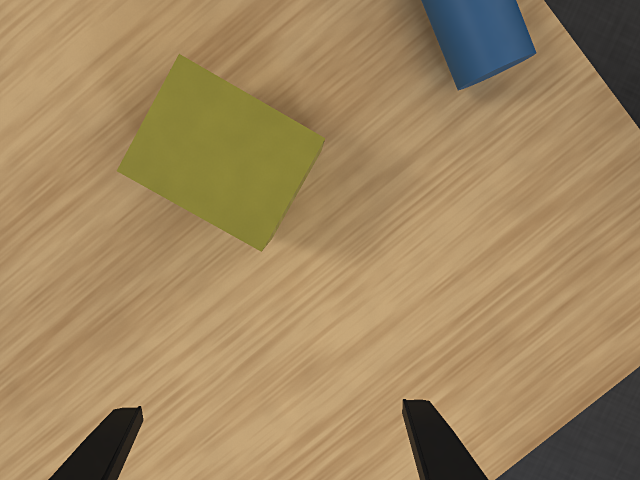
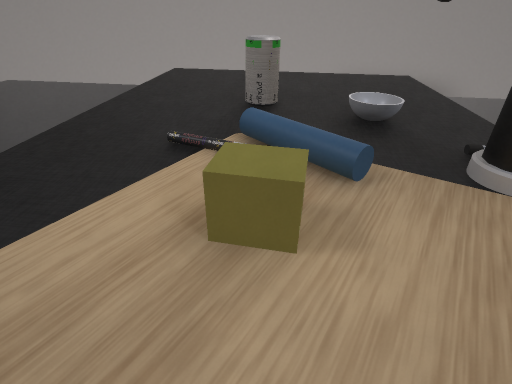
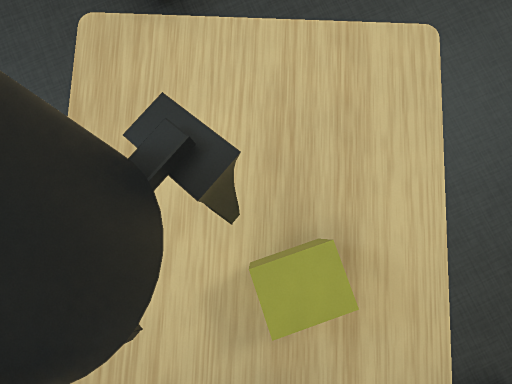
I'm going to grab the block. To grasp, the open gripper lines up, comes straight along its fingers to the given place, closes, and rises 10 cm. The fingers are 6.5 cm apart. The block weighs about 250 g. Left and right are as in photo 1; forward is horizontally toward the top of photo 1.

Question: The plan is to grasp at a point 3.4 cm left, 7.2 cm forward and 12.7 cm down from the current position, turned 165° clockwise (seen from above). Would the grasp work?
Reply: No.
